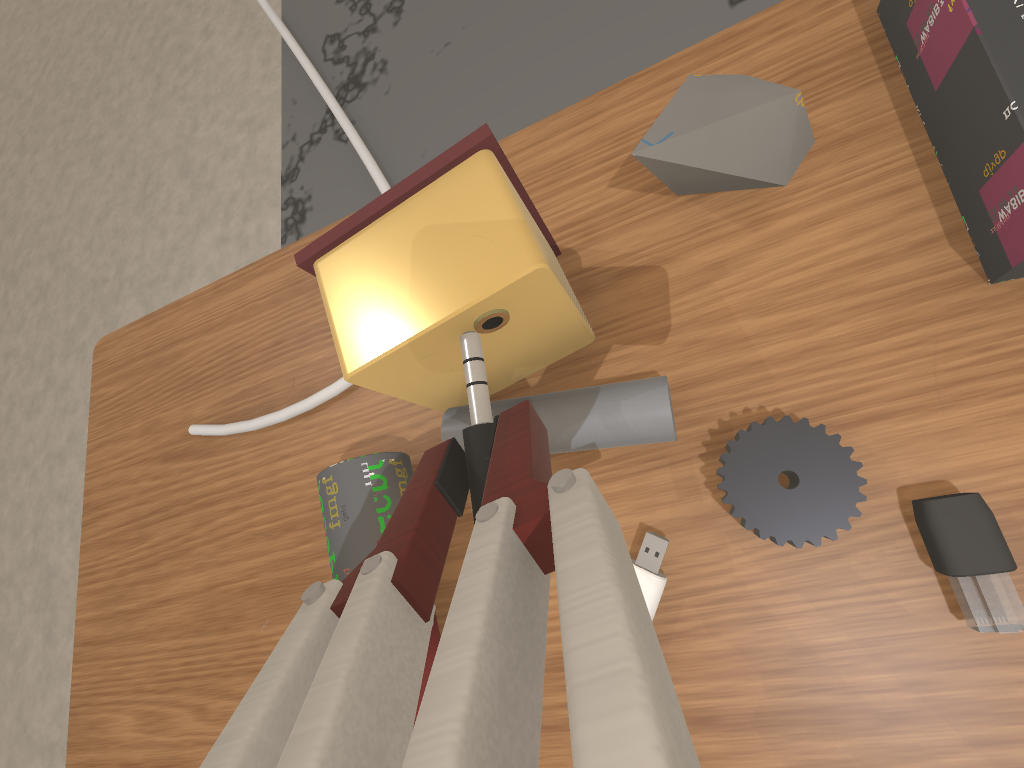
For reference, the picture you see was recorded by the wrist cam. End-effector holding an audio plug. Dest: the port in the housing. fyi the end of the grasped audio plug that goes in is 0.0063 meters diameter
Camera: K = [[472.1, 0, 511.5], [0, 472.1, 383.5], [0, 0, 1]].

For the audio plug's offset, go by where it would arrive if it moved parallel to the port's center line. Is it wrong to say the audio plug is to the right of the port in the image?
Yes
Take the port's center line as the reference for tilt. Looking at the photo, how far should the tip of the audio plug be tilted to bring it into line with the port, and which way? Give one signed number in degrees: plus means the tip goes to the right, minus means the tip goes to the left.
-12°
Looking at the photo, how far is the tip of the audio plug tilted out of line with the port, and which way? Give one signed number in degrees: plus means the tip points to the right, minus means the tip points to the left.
12°
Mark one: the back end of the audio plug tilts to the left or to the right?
left
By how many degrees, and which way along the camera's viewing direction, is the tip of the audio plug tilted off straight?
3° toward the camera
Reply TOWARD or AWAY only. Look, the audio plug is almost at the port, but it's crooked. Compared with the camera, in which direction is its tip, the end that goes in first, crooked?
TOWARD
